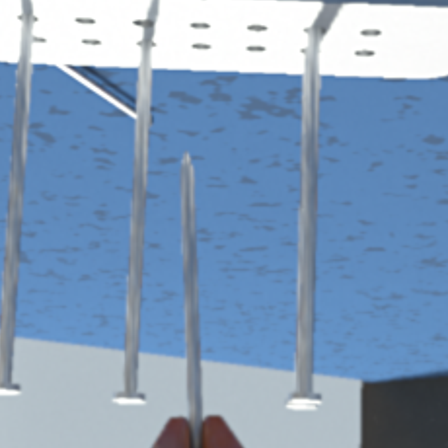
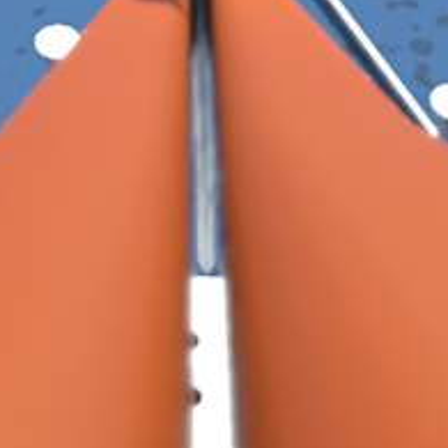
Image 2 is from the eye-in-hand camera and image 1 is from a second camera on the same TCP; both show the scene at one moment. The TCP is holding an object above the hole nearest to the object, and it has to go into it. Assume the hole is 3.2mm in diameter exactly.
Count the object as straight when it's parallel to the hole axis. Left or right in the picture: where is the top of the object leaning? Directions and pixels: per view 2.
Left
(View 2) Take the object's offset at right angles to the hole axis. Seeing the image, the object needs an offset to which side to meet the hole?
The left
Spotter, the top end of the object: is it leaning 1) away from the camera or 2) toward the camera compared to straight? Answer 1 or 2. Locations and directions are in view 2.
2
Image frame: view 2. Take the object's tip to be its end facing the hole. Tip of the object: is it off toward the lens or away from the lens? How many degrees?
Away from the lens, 3°
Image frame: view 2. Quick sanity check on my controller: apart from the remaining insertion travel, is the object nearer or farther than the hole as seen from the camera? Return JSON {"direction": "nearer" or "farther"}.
{"direction": "nearer"}
